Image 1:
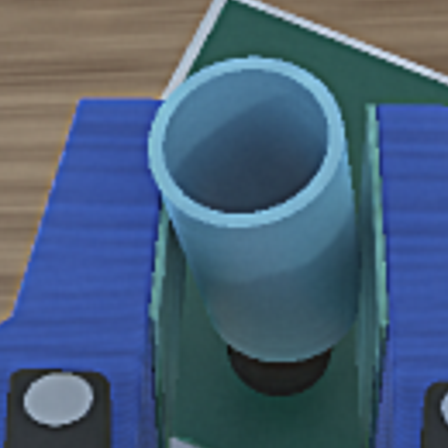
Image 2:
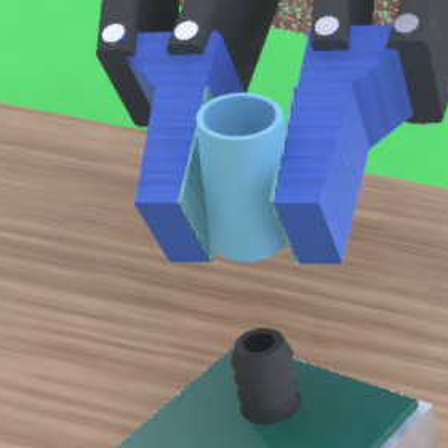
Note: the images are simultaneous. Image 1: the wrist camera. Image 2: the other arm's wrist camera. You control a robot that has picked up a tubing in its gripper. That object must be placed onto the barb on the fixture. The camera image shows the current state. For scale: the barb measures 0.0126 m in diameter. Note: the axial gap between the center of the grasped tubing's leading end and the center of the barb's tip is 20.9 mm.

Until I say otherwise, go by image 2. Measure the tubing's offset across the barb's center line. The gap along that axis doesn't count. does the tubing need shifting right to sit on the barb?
no
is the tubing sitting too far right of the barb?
yes
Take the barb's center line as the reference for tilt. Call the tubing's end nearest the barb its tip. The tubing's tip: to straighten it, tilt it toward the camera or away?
Toward, by 8°.
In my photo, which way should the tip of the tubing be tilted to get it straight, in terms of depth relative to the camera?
Toward the camera
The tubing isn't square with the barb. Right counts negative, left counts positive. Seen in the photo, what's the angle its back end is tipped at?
-5°
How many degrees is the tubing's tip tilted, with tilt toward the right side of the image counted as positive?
-5°
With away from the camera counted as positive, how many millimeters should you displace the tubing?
-4.9 mm
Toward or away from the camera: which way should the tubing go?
Toward the camera
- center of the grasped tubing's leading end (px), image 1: (284, 288)
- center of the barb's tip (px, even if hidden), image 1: (281, 305)
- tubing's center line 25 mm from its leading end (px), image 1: (249, 154)
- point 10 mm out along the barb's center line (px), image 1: (283, 274)
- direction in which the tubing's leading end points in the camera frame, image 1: [0.13, 0.45, 0.88]
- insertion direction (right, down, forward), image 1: [0.01, 0.36, 0.93]
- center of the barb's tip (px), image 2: (259, 342)
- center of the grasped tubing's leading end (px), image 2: (249, 237)
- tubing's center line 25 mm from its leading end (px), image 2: (240, 126)
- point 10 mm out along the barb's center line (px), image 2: (250, 300)
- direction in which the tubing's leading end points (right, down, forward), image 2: [0.01, 0.76, 0.65]
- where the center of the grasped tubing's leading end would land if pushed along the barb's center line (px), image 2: (265, 327)
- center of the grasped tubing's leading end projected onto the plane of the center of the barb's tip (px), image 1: (280, 351)
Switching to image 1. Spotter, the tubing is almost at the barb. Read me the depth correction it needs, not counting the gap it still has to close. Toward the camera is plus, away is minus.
-5.2 mm
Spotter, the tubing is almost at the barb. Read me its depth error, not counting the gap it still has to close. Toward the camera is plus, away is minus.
+5.2 mm
